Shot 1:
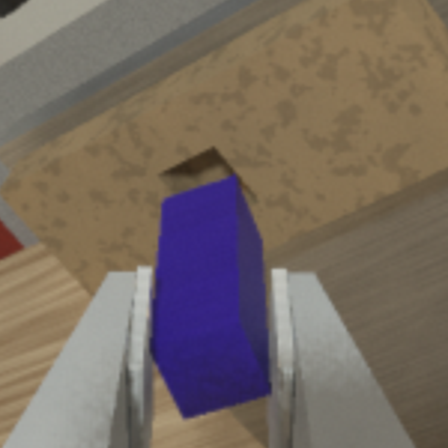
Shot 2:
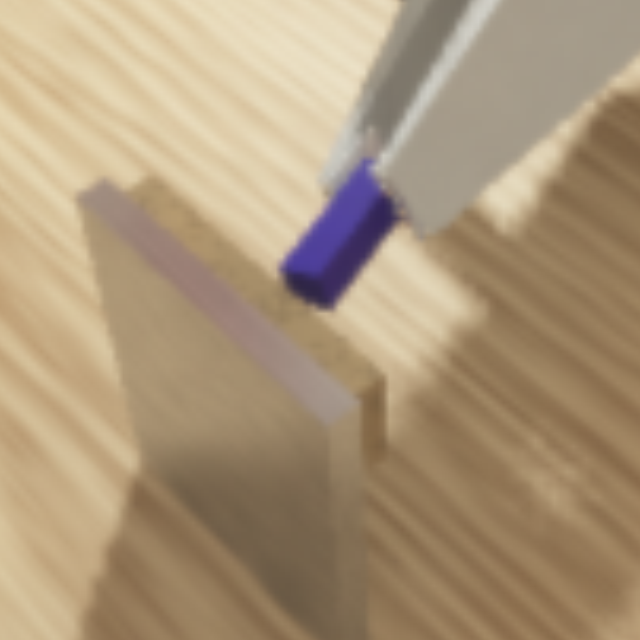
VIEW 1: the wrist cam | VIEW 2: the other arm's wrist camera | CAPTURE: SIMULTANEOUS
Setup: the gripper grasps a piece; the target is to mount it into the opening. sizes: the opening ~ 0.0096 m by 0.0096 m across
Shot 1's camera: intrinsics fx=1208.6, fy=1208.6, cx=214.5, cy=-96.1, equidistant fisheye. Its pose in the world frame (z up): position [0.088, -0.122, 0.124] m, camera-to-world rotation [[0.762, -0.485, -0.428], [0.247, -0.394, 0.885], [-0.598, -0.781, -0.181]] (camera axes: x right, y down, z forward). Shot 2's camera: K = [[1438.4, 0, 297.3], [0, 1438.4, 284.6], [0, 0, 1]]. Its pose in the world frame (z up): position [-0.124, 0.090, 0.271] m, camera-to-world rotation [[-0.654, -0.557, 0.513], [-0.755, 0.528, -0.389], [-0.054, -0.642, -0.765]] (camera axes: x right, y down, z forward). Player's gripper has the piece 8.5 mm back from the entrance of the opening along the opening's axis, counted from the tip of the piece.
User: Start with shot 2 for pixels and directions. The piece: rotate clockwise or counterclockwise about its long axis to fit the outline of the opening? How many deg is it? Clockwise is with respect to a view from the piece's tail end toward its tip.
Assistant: counterclockwise, 16°

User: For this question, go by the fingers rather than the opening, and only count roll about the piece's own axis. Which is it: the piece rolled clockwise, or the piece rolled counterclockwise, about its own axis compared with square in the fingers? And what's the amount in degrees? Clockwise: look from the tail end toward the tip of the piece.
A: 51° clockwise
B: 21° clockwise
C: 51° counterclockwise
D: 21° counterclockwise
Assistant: D

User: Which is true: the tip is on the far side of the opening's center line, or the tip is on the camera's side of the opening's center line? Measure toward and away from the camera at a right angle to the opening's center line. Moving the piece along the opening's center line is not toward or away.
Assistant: far side

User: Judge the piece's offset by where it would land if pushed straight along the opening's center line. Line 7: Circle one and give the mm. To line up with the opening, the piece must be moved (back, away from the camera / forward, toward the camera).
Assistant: Forward, toward the camera, 1.9 mm

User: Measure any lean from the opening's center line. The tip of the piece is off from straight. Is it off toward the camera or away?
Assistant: toward

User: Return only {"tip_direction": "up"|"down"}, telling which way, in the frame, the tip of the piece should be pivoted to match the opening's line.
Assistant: {"tip_direction": "up"}

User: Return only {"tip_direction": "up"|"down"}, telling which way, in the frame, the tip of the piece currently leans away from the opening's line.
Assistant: {"tip_direction": "down"}
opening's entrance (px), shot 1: [207, 188]
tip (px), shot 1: [212, 219]
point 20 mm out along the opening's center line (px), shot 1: [163, 291]
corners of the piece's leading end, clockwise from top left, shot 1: [162, 198], [235, 174], [262, 238], [190, 261]
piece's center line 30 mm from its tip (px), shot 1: [211, 362]
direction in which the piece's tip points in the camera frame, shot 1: [0.00, -0.23, 0.97]
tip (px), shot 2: [304, 290]
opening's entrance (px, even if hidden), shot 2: [281, 326]
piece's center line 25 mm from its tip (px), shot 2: [372, 202]
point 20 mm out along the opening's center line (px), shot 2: [364, 267]
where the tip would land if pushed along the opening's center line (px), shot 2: [268, 315]
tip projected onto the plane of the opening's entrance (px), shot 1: [229, 177]
